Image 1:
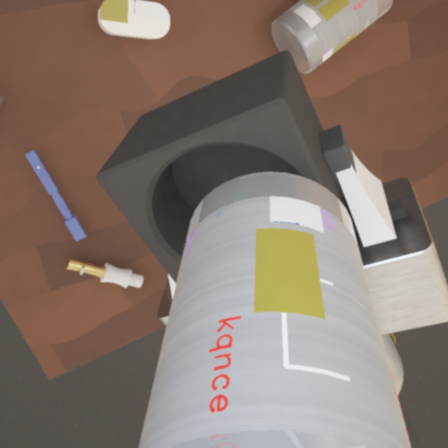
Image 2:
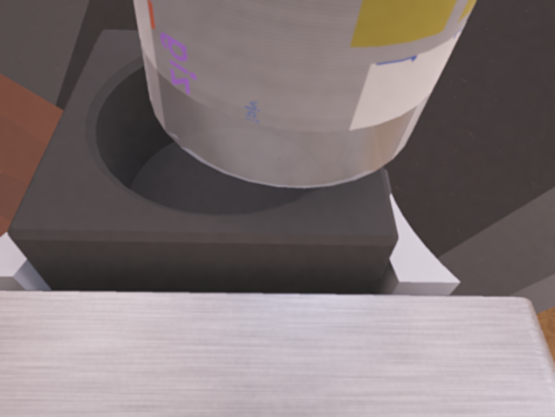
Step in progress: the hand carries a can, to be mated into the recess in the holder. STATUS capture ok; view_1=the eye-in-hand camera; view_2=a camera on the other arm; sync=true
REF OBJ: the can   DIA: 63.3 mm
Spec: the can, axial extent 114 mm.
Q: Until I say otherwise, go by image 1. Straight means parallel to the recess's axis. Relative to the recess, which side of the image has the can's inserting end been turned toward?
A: Left
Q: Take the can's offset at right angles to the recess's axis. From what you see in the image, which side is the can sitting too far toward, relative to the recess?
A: The right
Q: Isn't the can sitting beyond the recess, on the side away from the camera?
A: No
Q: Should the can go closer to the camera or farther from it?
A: Farther
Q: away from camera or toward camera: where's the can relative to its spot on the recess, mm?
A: toward camera, 2.9 mm
